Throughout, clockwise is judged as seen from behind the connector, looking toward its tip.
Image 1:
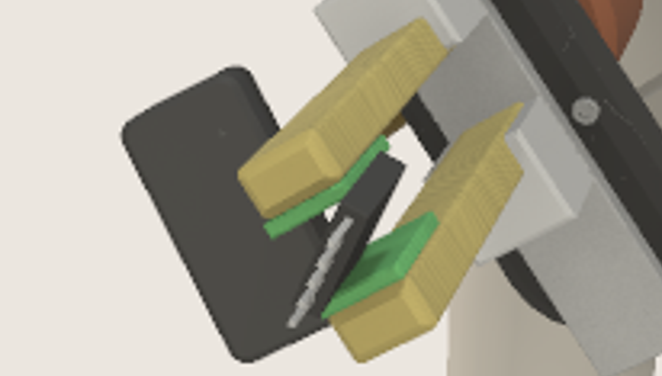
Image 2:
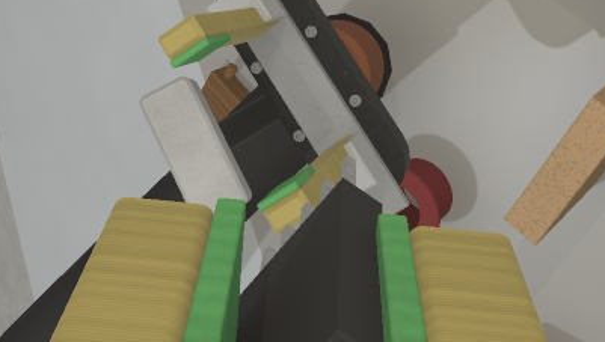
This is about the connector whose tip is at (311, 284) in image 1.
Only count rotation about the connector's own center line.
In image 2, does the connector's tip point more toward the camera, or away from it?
Away
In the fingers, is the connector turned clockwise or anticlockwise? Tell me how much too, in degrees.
Clockwise, 31°
